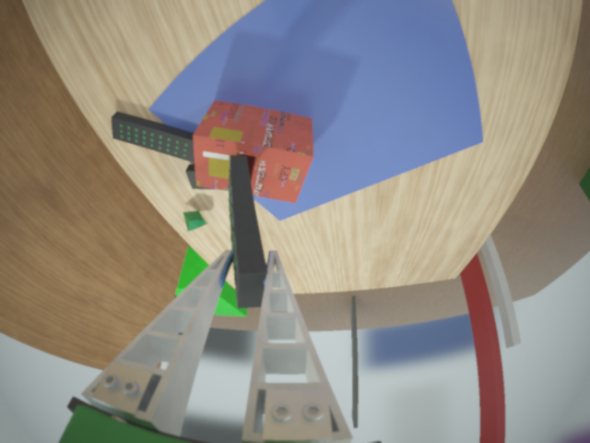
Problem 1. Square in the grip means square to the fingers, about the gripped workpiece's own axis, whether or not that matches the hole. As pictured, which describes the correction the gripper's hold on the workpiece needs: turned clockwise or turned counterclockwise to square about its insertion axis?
It needs to be turned counterclockwise.
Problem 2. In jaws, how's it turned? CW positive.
+11°
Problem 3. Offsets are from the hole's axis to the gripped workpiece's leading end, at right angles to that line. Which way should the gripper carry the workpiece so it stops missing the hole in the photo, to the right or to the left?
It should carry it to the right.
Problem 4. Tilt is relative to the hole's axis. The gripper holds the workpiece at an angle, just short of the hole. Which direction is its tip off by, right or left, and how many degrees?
Left, 11 degrees
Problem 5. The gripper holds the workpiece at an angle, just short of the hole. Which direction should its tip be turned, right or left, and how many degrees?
Right, 11 degrees
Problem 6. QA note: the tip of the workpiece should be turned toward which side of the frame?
Right
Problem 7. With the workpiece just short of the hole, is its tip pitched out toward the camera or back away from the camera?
Back away from the camera
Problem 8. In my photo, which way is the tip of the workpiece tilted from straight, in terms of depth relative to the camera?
Away from the camera
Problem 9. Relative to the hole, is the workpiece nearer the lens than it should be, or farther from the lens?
Nearer
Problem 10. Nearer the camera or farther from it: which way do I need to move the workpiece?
Farther from it.
